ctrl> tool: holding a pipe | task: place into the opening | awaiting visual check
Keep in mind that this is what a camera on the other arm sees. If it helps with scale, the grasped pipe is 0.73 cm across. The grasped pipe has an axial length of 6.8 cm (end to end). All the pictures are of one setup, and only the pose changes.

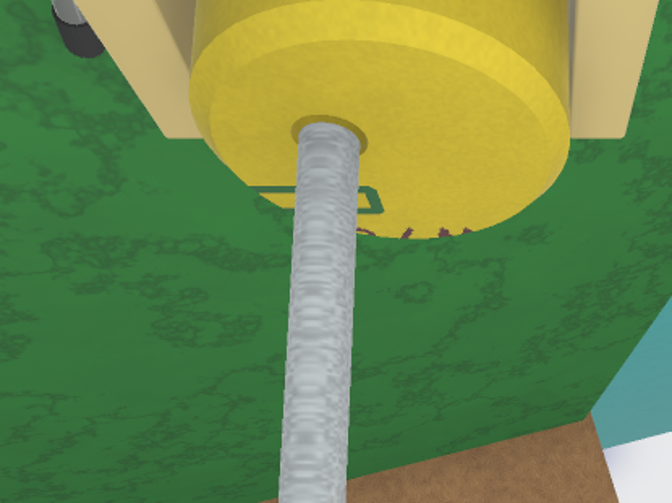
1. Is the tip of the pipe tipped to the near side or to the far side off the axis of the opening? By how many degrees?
0°
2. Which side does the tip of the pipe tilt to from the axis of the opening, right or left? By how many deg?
0°

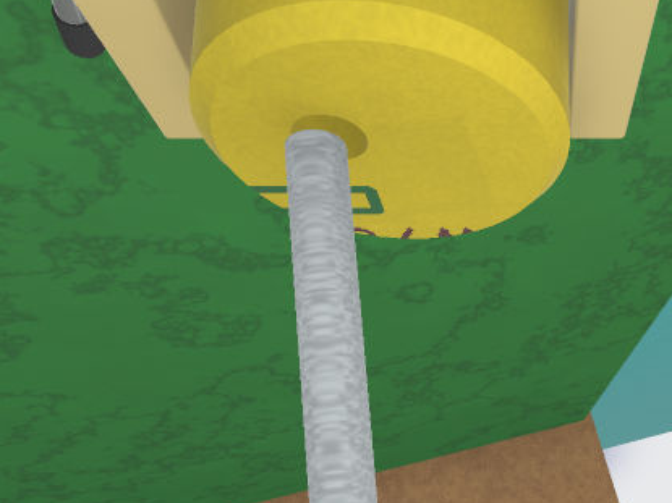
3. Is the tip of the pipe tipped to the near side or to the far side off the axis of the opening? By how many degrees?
far side, 3°
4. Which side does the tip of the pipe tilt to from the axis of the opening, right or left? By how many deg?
left, 6°

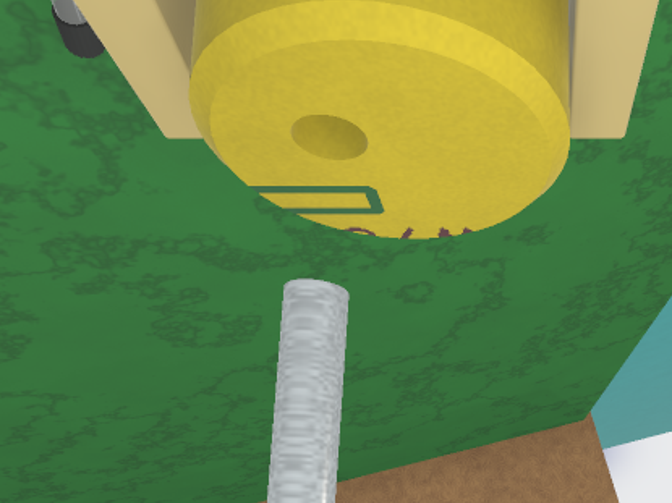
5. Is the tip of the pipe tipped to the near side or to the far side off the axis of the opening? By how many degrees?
near side, 2°
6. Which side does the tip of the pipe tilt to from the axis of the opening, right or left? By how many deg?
right, 1°

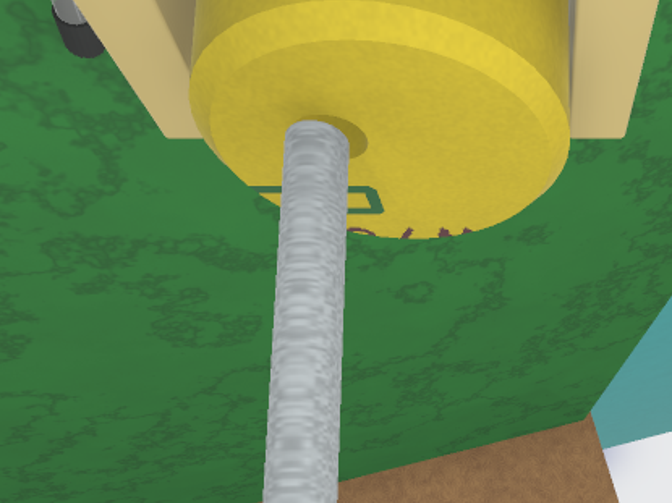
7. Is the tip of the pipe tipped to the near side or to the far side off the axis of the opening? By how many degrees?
far side, 6°
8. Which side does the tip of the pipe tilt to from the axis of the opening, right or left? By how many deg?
0°

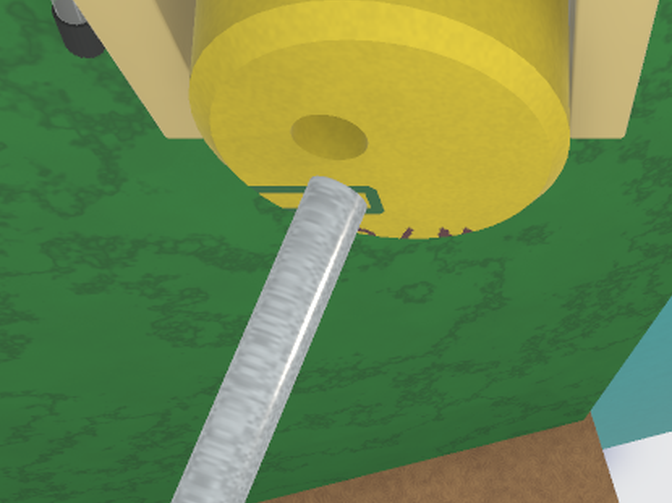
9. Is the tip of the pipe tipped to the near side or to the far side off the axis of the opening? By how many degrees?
near side, 7°
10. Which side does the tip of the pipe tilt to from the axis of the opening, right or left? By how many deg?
right, 19°

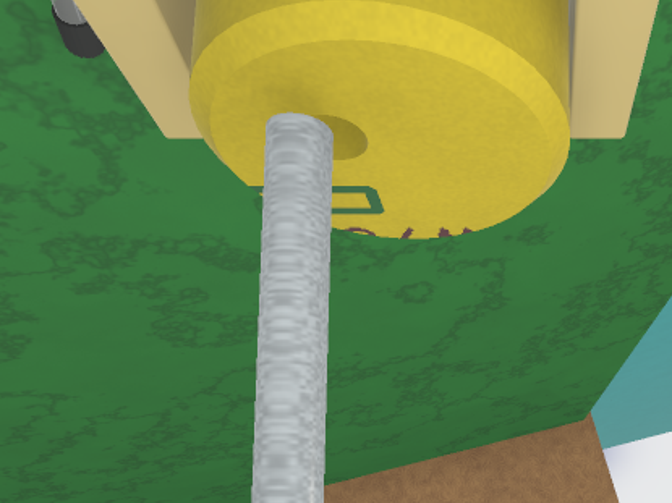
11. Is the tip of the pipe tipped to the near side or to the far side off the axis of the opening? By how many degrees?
near side, 2°
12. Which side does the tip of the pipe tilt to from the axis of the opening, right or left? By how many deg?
left, 1°

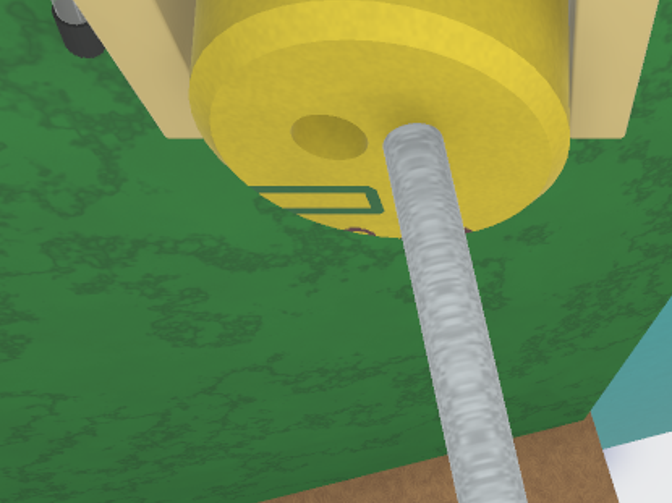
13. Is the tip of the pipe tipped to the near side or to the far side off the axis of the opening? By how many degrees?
far side, 6°
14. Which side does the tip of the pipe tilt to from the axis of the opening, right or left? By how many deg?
left, 12°

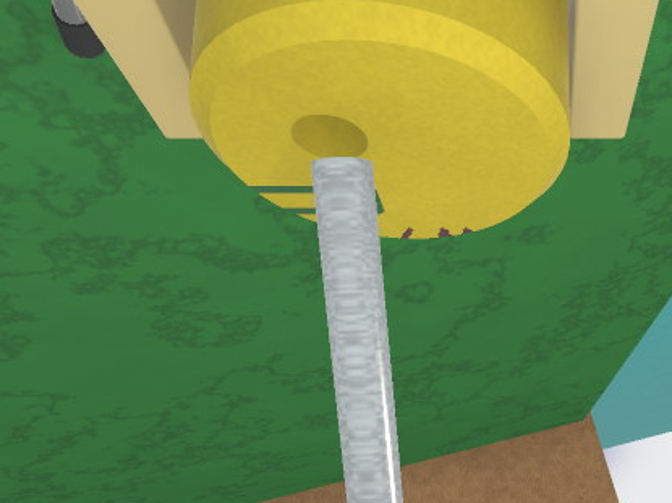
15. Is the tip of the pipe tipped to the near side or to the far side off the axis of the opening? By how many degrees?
near side, 20°
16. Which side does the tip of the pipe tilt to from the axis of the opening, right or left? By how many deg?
left, 9°
